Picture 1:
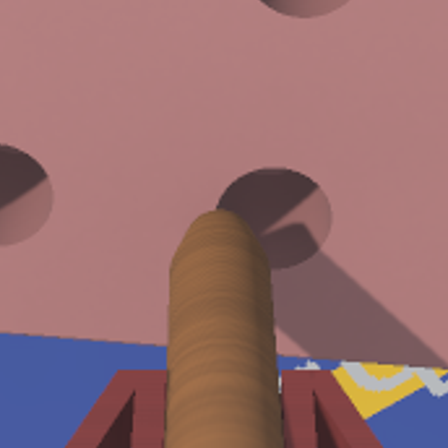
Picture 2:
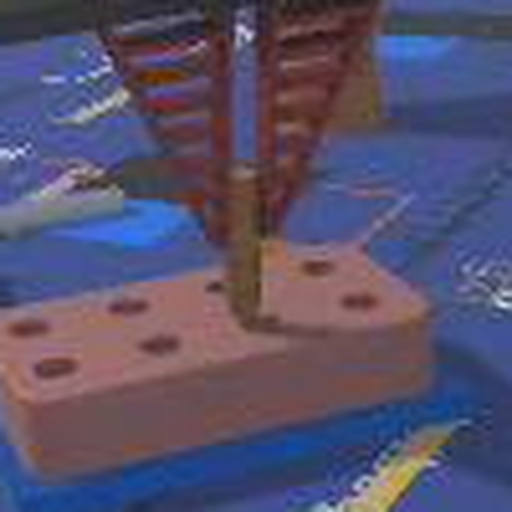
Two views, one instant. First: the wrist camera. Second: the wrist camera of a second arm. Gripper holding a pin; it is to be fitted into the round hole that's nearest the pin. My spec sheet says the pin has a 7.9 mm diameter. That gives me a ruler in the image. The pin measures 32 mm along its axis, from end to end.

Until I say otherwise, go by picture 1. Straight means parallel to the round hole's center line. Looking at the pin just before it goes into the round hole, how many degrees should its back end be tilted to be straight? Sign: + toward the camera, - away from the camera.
+2.1°
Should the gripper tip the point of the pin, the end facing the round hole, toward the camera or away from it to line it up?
Away from it
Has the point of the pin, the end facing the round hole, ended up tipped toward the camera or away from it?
Toward the camera
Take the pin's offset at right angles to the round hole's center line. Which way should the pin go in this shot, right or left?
It should go right.
